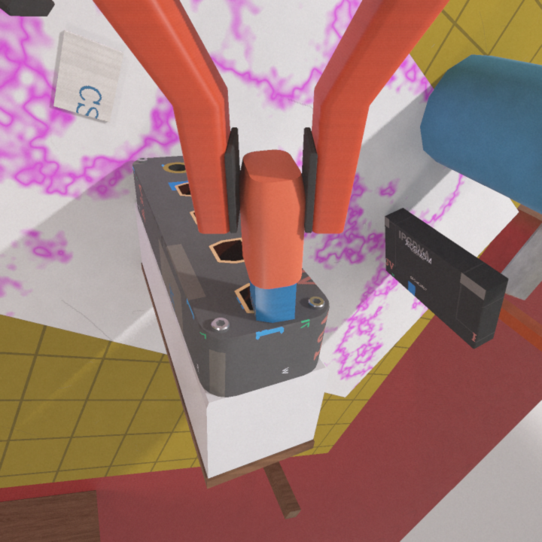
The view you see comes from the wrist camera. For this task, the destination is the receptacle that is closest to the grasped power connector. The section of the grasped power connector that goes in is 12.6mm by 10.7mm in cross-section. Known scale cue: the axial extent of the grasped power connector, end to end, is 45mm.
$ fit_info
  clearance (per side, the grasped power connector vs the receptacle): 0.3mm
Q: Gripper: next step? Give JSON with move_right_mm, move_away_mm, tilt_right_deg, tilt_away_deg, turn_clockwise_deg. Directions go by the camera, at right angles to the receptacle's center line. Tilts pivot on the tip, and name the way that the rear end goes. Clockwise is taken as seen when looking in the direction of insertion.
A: {"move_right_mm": -3.2, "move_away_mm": 5.3, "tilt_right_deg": 4, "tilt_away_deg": 6, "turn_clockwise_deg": -11}
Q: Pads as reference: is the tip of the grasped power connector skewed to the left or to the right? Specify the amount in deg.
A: 0°
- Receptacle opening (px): (261, 297)
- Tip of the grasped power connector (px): (271, 307)
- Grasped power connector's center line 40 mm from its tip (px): (271, 183)
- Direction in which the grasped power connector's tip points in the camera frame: [0.00, 0.76, 0.65]
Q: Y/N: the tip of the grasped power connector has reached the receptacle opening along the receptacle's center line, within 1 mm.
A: Yes
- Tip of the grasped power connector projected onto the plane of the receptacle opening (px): (270, 309)
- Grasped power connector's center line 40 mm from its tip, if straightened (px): (284, 177)
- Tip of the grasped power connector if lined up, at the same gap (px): (261, 294)
